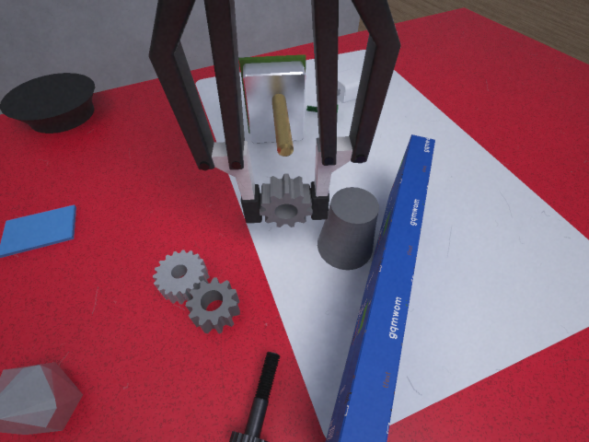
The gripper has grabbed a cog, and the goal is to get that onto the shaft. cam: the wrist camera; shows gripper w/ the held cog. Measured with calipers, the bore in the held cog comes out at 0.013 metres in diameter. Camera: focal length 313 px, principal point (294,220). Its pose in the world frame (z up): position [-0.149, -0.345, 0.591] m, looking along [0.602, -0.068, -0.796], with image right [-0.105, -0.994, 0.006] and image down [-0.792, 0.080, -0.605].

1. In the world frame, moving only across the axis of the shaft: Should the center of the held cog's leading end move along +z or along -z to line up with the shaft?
-z
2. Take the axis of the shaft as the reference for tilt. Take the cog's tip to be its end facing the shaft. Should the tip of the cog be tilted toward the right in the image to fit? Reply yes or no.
no
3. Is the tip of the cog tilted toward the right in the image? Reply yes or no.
yes
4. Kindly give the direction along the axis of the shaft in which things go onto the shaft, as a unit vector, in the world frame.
[1.00, 0.00, 0.00]
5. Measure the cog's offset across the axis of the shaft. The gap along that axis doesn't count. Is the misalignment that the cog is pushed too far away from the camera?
No
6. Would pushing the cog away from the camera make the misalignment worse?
No
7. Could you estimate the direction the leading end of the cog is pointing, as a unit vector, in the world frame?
[1.00, -0.06, -0.02]
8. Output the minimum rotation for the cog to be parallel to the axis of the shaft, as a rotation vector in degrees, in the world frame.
[0, -1, 4]
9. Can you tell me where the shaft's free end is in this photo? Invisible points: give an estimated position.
(285,152)
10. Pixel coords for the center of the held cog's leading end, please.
(285,192)
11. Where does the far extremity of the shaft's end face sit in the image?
(286,156)
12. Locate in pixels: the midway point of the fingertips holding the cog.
(286,213)
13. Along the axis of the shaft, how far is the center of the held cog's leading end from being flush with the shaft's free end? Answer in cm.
4.3 cm
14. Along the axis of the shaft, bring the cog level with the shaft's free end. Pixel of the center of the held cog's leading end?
(279,144)
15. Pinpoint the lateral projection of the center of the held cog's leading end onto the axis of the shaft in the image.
(292,199)
